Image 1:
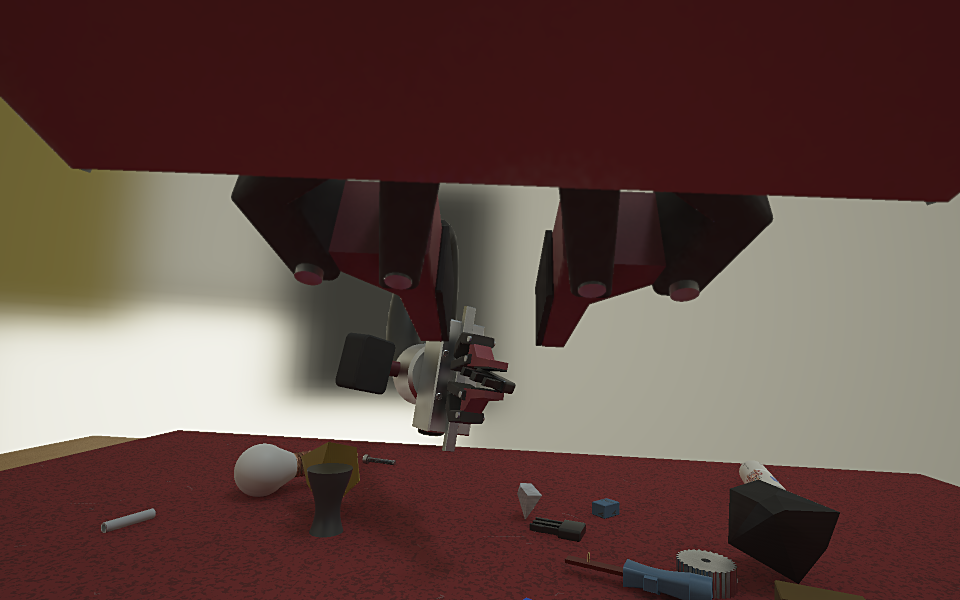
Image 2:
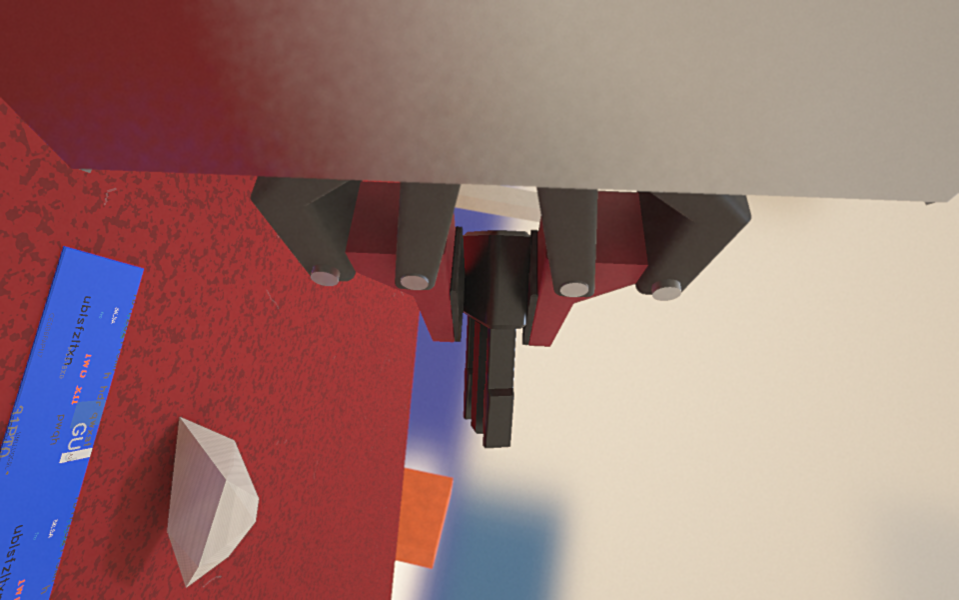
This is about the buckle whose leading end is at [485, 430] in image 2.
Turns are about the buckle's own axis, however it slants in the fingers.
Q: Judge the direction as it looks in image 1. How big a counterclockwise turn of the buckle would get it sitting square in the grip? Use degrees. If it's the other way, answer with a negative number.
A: 17
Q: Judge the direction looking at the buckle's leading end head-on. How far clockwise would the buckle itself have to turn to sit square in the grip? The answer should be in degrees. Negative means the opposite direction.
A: -17
